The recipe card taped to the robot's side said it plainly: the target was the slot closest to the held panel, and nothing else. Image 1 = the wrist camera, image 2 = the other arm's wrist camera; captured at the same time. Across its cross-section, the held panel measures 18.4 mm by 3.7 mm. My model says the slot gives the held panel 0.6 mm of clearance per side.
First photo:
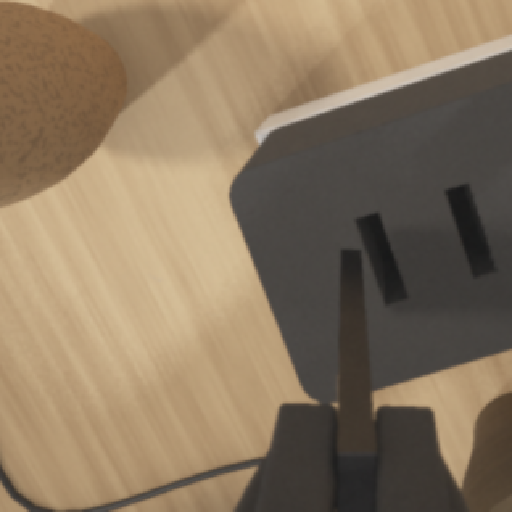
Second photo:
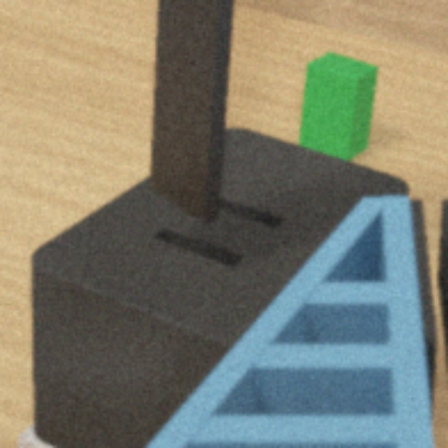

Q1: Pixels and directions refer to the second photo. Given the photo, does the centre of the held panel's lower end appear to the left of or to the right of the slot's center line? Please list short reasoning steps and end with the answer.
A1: Tip at (183, 204), slot at (198, 246)
Gap along the axis ≈ 13.1 mm
Pushed straight in, it lands at (180, 259)
Its miss has a component of 17.1 px to the left
Scale that way ≈ 4.83 px/mm
Offset = 17.1 / 4.83 = 3.5 mm
Answer: left
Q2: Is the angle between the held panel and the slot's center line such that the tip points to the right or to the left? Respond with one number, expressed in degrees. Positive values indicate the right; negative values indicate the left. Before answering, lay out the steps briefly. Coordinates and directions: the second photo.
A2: Tip at (183, 204)
30 mm back along its center line: (191, 62)
If it were straight, that would be at (191, 65)
The difference has a component of 0.3 px to the right
At about 5.32 px/mm, that's 0.3 / 5.32 = 0.1 mm
Its back end leans asin(0.1 / 30) = 0° that way
Answer: 0
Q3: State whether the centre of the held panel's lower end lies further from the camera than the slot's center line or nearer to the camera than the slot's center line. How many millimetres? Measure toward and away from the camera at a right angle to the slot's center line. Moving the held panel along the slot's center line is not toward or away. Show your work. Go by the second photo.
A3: The second photo: tip at (183, 204), slot at (198, 246)
The first photo: tip at (349, 296), slot at (382, 259)
Let g be the gap along the axis, d the offset away from the second photo's camera, and s the offset to the right in the second photo
s ≈ -3.6 mm
In the second photo it looks 8.2 mm out along the axis: 0.85 g + 0.53 d = 8.2
In the first photo it looks 6.3 mm out along the axis: 0.37 g - 0.67 d + 0.64 s = 6.3
Solving: g = 13.1 mm, d = -5.6 mm
Answer: nearer, 5.6 mm
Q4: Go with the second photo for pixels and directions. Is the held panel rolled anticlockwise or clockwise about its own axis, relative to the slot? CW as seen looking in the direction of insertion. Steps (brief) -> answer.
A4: Across its tip, its midline runs from (175, 206) to (190, 202)
Matched to the slot, that would run from (178, 207) to (188, 201)
So it's rolled about 20° clockwise
Answer: clockwise
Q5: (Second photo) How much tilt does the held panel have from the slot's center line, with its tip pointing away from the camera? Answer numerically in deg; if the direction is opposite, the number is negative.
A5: -3
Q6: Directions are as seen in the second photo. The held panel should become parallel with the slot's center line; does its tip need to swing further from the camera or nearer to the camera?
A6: further
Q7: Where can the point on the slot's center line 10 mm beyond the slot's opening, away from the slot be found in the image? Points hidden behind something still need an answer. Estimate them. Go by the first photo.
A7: (383, 280)
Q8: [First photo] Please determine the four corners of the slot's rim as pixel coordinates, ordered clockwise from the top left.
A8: (355, 219), (378, 212), (408, 299), (385, 306)
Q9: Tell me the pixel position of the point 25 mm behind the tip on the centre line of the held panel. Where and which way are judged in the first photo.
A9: (351, 364)
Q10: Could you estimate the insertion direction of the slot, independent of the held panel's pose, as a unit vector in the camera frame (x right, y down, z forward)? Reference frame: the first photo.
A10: [0.01, -0.18, 0.98]
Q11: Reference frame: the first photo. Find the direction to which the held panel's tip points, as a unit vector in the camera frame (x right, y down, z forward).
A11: [-0.03, -0.14, 0.99]
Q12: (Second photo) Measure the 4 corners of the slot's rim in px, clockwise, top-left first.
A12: (153, 236), (166, 227), (244, 255), (232, 266)
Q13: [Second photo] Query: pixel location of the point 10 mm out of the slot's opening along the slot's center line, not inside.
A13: (200, 204)
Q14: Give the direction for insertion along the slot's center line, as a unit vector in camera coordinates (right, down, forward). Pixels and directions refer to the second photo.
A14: [-0.11, 0.90, 0.42]
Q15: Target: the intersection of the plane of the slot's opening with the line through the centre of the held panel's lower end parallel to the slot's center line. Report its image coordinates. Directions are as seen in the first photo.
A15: (351, 268)
